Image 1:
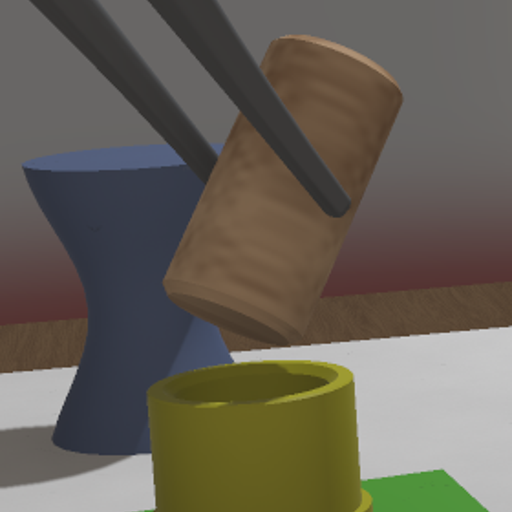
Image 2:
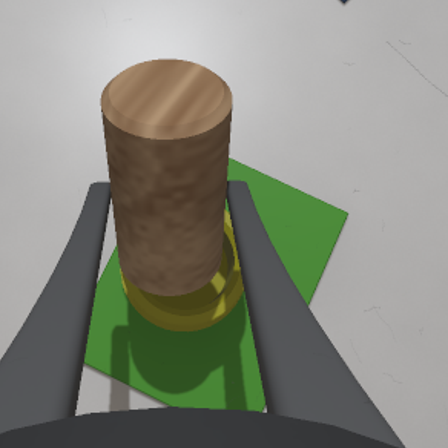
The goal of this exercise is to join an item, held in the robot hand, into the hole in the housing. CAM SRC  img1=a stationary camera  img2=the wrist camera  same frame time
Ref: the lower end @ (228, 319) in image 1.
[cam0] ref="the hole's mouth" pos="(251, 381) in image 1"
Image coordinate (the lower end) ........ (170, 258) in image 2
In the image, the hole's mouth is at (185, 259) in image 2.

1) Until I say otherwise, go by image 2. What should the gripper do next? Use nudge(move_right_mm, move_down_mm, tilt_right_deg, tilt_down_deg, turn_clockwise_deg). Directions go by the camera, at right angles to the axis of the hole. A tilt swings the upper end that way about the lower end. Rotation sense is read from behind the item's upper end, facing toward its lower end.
nudge(4.7, -1.0, 1, 34, 0)
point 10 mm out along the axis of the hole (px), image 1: (247, 331)
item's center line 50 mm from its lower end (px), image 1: (326, 97)
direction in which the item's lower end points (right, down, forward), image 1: [-0.33, 0.90, -0.29]
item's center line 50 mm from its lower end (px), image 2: (167, 117)
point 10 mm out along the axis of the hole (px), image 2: (186, 256)
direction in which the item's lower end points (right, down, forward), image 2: [0.01, 0.70, 0.71]
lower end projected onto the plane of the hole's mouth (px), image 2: (170, 262)
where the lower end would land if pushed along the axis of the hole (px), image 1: (233, 379)

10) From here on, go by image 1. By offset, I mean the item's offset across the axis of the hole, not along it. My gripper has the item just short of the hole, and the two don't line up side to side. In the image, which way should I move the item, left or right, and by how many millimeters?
Right, 3 mm

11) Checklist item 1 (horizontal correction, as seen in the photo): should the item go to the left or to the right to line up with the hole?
Right
